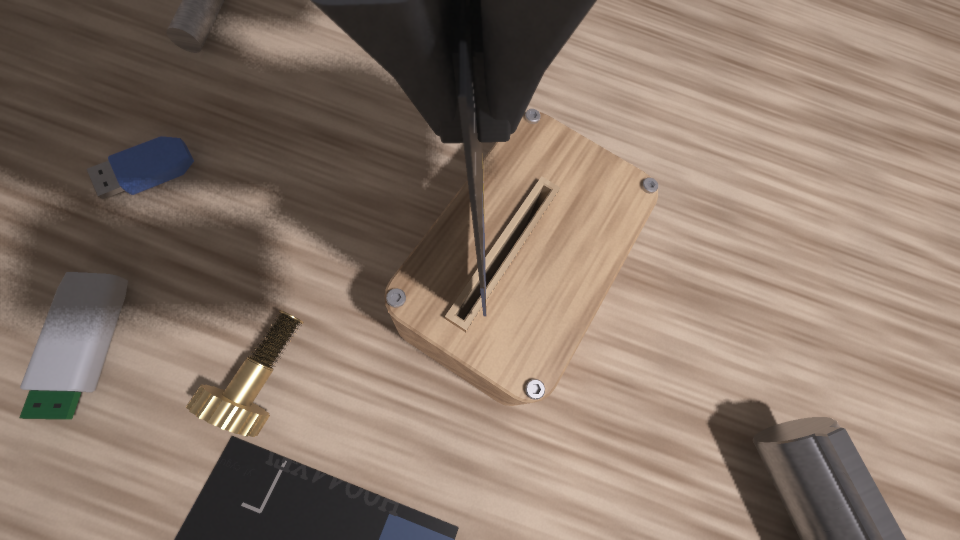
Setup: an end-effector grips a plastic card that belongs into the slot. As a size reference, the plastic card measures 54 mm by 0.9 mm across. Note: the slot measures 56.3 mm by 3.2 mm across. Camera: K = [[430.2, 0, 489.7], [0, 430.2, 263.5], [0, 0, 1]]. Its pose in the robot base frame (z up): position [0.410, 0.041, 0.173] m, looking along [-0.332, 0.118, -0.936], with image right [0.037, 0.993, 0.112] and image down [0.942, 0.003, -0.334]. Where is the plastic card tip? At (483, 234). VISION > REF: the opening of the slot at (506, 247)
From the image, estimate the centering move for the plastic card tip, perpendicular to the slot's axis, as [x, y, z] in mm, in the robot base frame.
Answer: [2.0, 8.3, 0.0]
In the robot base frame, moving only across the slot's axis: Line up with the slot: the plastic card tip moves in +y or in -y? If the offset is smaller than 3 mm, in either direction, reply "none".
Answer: +y
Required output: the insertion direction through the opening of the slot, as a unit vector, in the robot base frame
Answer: [0.00, 0.00, -1.00]
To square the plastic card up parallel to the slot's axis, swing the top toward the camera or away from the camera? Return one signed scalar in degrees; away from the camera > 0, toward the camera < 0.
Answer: -1
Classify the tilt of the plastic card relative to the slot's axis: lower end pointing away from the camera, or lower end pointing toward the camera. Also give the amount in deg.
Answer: 1 degree toward
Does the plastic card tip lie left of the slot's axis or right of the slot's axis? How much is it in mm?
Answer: 8.5 mm left
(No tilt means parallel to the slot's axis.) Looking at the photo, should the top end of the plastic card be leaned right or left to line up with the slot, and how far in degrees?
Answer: Right, 8°
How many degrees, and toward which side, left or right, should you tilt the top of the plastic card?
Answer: 8 degrees, right
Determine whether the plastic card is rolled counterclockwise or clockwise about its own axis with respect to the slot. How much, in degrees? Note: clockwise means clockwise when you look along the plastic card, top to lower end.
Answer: 33 degrees counterclockwise
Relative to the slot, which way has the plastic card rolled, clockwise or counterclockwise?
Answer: counterclockwise
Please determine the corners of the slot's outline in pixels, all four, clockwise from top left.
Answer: (543, 184), (551, 188), (464, 320), (455, 314)
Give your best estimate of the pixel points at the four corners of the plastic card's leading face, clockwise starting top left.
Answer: (480, 167), (483, 167), (486, 312), (483, 312)
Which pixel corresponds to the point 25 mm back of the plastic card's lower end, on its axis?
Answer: (480, 191)
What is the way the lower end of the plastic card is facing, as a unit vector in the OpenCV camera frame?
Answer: [0.02, 0.39, 0.92]
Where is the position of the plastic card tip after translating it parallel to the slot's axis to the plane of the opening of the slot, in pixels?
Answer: (481, 241)
